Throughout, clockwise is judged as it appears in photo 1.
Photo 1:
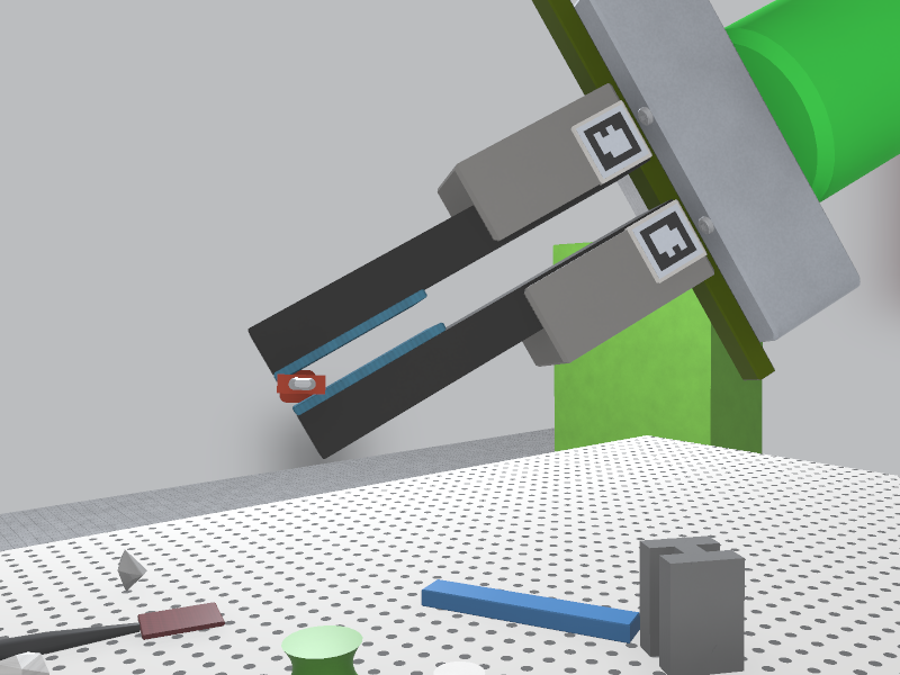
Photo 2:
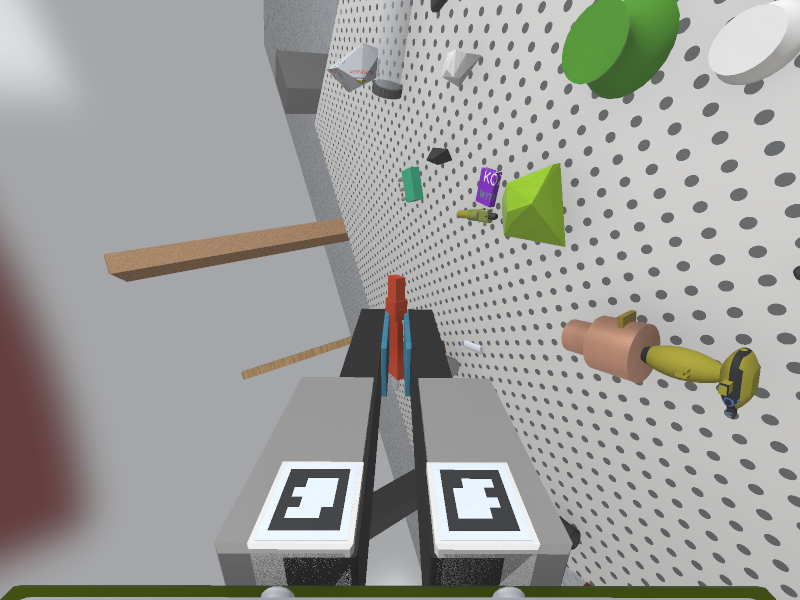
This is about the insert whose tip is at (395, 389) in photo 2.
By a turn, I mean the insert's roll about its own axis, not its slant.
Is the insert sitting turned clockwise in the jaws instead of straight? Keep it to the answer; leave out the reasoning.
Yes
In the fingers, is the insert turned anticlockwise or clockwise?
Clockwise
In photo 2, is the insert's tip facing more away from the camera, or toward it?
Away
